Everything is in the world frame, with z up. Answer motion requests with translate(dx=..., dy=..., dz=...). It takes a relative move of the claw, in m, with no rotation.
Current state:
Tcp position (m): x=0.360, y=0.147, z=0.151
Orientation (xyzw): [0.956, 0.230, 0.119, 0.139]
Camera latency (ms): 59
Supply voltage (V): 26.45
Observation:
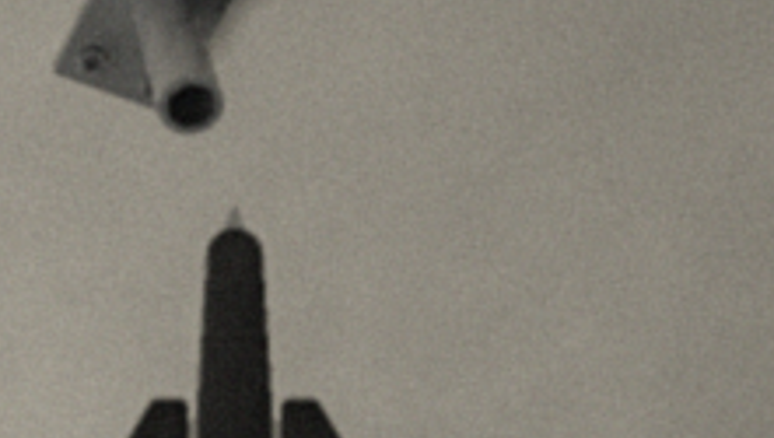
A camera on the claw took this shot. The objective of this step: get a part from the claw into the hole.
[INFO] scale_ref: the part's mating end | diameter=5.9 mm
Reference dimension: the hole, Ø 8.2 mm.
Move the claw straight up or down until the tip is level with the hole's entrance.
translate(dx=0.000, dy=0.000, dz=-0.028)
